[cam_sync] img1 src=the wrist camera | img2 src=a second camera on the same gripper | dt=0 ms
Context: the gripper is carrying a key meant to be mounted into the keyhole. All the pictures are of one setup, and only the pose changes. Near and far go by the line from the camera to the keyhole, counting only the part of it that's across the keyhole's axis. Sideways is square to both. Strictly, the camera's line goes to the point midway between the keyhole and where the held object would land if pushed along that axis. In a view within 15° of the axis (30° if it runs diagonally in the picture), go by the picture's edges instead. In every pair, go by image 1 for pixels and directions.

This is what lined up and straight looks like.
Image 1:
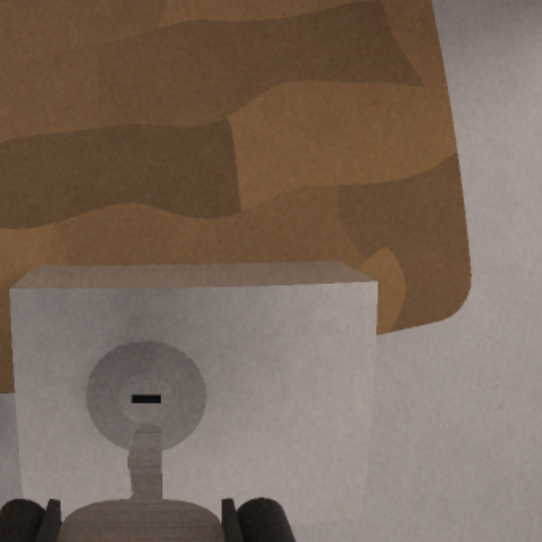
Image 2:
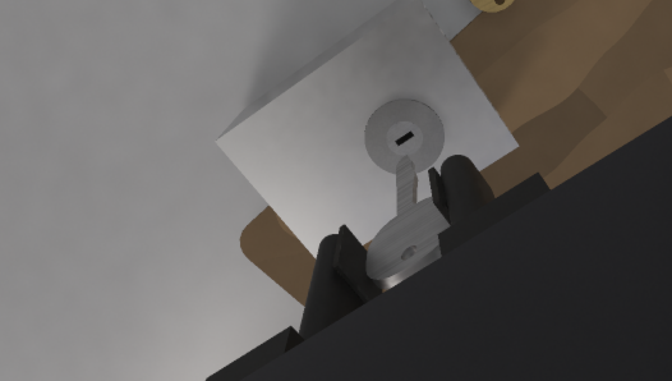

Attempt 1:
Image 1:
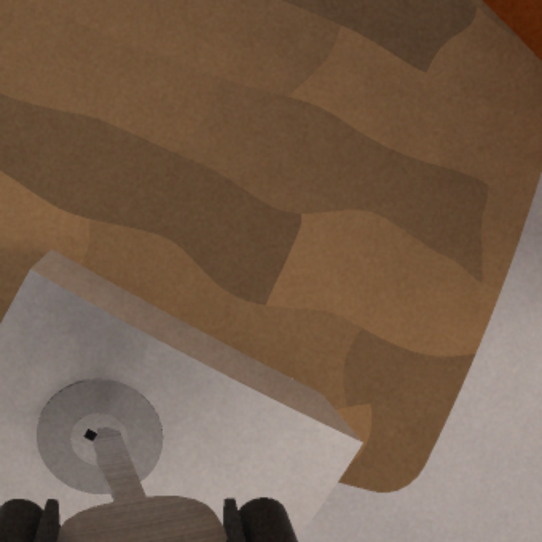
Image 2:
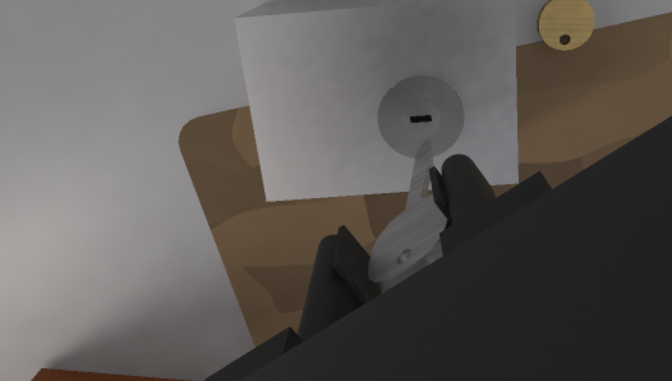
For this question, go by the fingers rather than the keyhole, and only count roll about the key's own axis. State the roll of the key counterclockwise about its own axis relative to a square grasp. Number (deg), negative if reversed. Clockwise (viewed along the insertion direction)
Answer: 5

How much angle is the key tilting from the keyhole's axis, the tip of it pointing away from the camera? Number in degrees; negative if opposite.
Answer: 2

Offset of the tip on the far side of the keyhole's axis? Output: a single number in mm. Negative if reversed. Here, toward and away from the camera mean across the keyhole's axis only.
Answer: -5.1

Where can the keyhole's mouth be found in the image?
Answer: (99, 439)

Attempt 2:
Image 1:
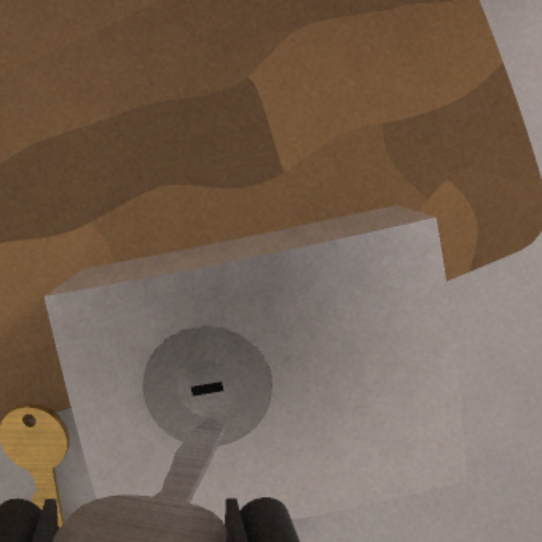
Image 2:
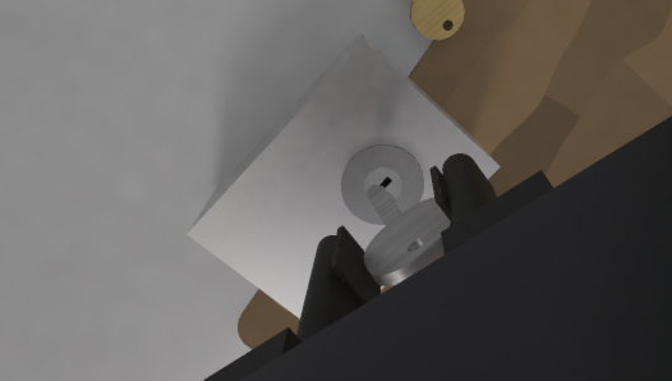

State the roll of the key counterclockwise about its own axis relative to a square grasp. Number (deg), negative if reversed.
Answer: -2

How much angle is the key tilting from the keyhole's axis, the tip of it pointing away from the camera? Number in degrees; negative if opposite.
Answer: -2

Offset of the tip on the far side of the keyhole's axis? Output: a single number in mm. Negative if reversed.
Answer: 3.9

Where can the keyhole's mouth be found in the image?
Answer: (207, 388)

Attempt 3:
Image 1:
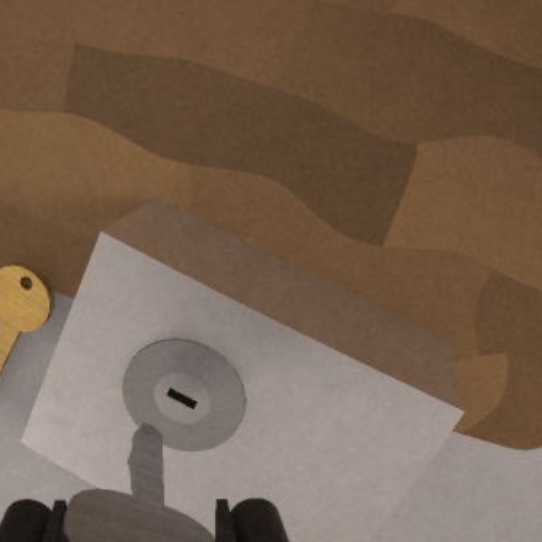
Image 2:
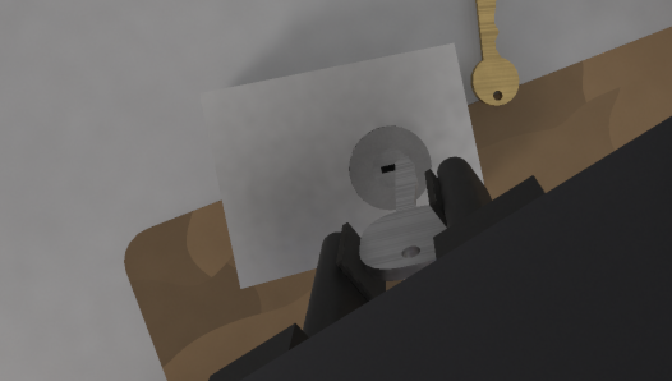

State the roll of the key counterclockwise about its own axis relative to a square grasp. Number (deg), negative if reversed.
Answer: -21

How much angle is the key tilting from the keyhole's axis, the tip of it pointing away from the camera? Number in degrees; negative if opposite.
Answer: 17

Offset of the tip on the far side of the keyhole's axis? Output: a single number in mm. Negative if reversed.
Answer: 3.4

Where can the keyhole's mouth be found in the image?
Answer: (181, 398)

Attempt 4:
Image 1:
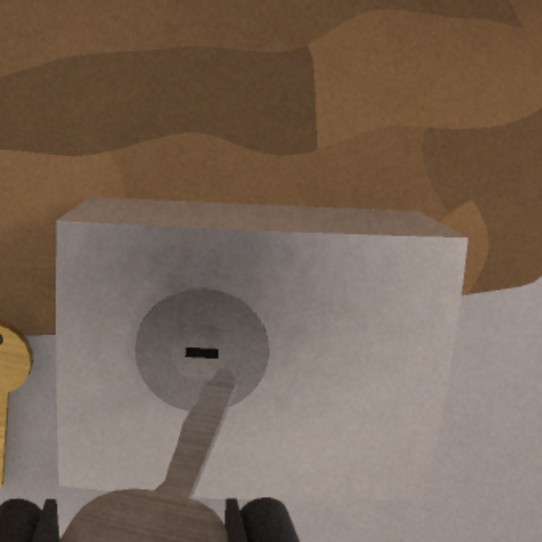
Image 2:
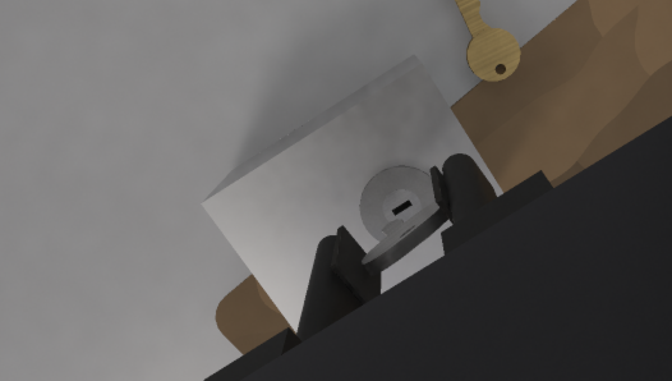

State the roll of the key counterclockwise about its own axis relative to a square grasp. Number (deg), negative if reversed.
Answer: 4

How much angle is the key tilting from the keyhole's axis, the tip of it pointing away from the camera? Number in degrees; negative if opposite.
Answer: -15

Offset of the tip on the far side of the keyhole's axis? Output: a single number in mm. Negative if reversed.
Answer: 0.5

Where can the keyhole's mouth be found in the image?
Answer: (201, 352)

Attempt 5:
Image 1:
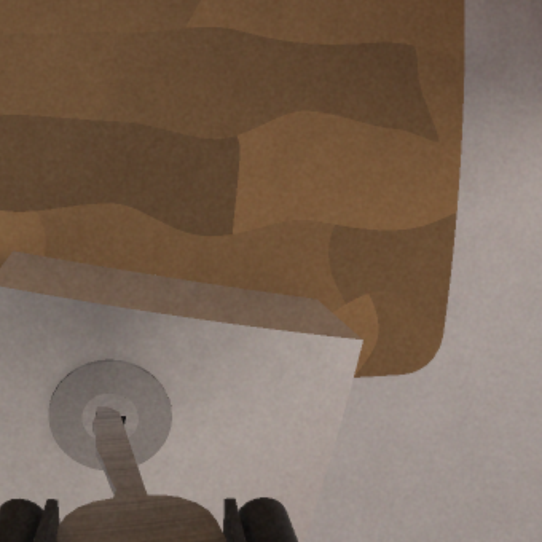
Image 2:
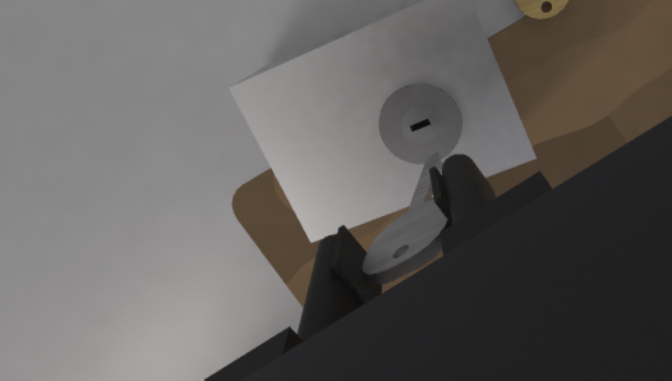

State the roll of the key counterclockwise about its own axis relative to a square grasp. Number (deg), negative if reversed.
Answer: 0

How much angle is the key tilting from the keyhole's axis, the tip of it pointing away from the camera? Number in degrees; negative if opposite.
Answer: -1

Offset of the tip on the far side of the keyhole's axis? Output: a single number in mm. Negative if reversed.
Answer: -7.5

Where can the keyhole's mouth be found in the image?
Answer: (110, 418)
